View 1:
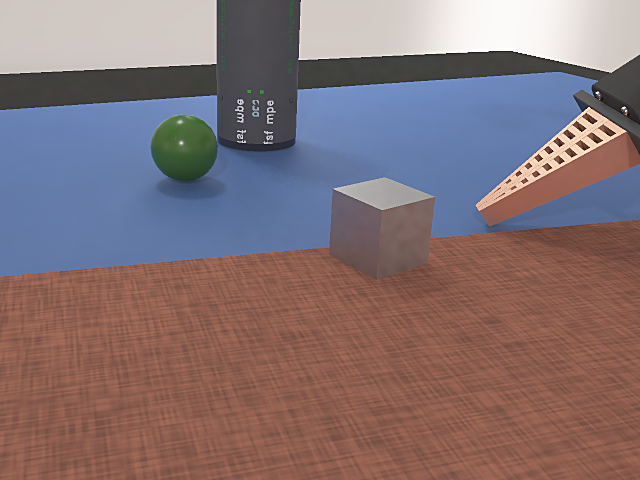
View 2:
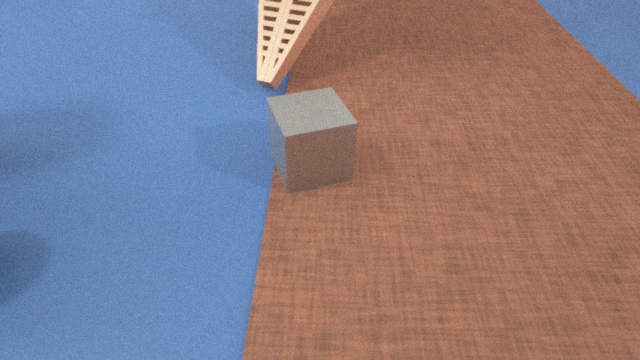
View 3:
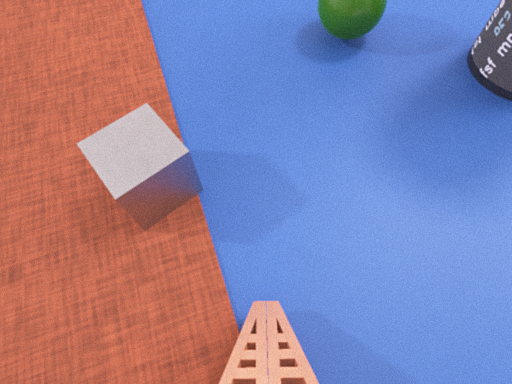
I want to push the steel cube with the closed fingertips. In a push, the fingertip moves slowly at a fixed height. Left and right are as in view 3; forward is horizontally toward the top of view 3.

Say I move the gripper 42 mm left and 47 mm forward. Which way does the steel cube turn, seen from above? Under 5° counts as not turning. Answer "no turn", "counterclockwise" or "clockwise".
no turn
